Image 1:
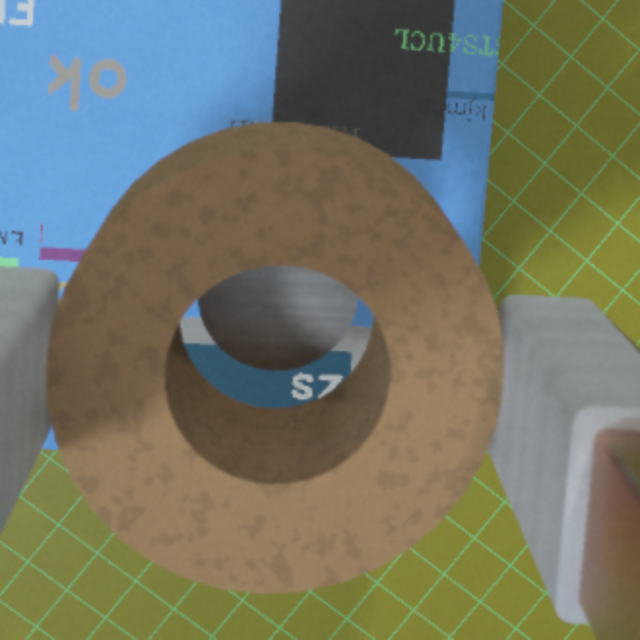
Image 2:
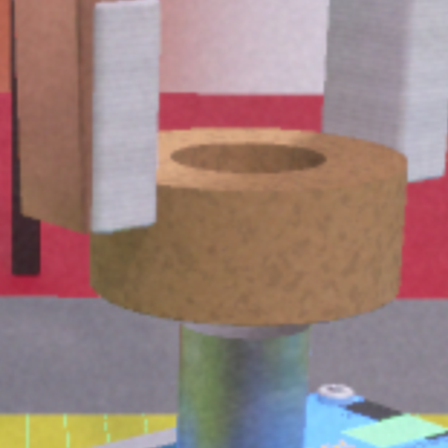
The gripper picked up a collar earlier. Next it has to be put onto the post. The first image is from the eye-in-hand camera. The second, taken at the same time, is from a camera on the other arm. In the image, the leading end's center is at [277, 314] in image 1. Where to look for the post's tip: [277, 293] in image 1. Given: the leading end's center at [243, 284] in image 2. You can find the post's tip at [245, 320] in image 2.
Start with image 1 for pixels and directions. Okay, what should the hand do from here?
It's lined up and straight, so guide it straight on.
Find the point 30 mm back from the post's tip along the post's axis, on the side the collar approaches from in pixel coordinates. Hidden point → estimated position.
[278, 394]
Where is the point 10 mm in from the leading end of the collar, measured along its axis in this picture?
[277, 346]
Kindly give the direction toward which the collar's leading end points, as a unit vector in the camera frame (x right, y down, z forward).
[-0.07, -0.09, 0.99]
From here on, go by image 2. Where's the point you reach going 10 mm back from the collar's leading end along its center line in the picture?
[246, 215]
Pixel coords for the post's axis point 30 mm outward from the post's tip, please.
[255, 110]
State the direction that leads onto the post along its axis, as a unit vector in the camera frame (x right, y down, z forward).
[0.00, 0.92, 0.39]
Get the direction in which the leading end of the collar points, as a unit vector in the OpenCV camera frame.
[0.00, 0.92, 0.39]
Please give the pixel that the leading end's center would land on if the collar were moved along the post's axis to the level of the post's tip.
[241, 319]
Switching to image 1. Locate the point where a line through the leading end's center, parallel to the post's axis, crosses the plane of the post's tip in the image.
[277, 300]
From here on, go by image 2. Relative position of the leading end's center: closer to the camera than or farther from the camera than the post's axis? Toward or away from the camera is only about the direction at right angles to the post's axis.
Farther
